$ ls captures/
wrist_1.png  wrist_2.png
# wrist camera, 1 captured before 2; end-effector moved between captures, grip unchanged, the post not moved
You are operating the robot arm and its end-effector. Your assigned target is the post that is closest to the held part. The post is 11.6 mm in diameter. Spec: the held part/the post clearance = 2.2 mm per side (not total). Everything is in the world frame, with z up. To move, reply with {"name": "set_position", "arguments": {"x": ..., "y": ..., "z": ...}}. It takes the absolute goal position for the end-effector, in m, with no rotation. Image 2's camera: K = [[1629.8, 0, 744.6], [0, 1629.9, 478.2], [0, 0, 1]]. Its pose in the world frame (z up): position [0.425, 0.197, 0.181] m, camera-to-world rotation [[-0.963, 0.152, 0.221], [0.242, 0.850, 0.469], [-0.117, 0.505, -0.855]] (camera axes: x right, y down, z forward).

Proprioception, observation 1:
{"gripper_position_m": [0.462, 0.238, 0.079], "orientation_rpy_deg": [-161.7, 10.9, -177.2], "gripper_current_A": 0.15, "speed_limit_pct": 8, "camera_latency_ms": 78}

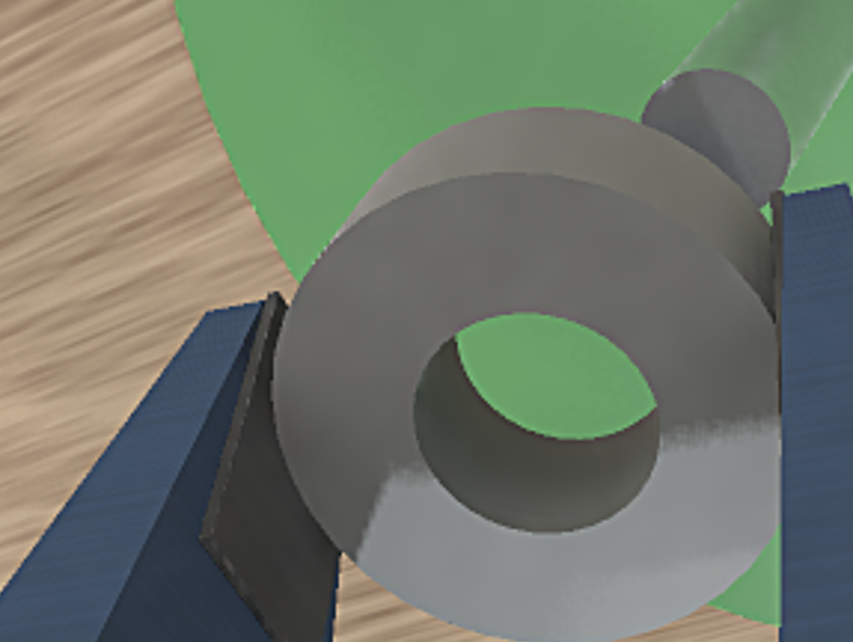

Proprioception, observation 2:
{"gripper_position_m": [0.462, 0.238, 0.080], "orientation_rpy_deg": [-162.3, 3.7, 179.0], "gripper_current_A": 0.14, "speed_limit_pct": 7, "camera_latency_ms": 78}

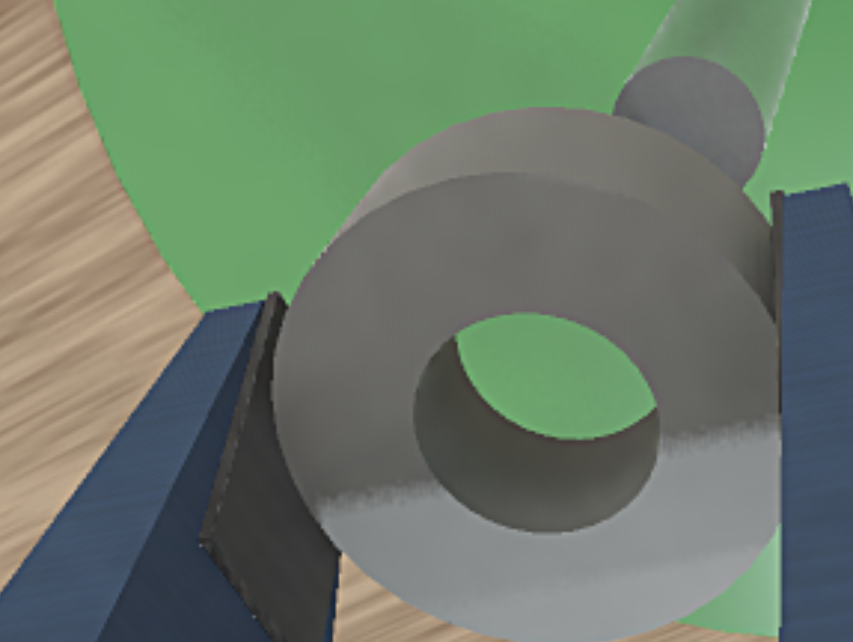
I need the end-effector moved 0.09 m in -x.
{"name": "set_position", "arguments": {"x": 0.372, "y": 0.238, "z": 0.080}}

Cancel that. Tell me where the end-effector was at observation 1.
[0.462, 0.238, 0.079]

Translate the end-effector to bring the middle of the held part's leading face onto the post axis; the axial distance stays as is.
{"name": "set_position", "arguments": {"x": 0.452, "y": 0.229, "z": 0.080}}
